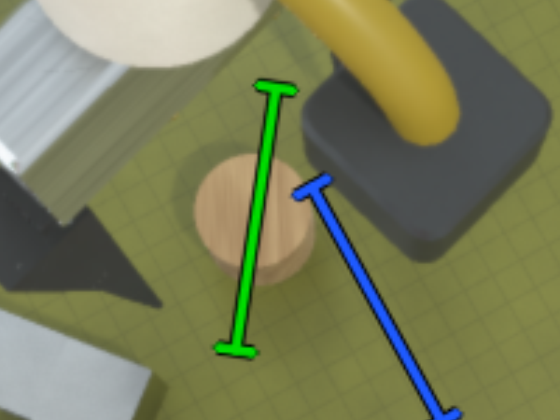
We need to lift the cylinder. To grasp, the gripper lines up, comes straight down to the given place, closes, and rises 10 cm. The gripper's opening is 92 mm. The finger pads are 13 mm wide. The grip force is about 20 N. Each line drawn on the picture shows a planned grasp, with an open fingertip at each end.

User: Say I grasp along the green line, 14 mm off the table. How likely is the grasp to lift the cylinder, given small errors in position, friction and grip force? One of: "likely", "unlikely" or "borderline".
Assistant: likely
